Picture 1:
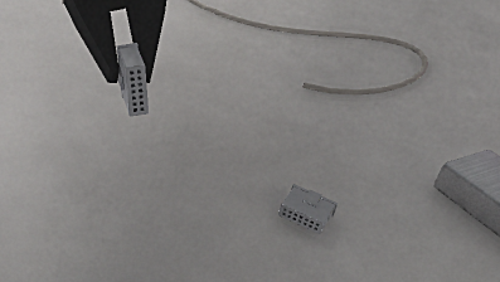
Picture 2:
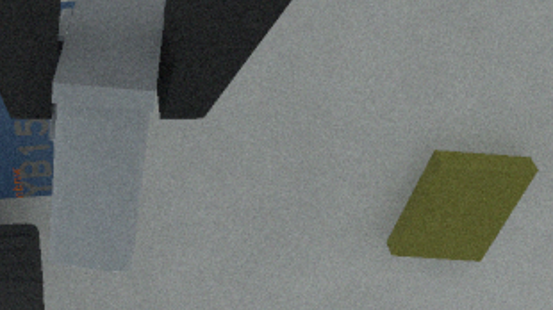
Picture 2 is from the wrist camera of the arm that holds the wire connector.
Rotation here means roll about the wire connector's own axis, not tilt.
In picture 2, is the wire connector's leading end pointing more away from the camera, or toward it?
away

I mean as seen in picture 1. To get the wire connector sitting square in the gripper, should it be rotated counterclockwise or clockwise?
clockwise

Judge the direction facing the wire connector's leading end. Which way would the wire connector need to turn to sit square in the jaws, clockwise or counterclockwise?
clockwise

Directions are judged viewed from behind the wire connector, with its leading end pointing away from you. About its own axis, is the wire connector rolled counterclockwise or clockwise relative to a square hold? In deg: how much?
10 deg clockwise

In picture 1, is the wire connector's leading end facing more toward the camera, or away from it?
toward
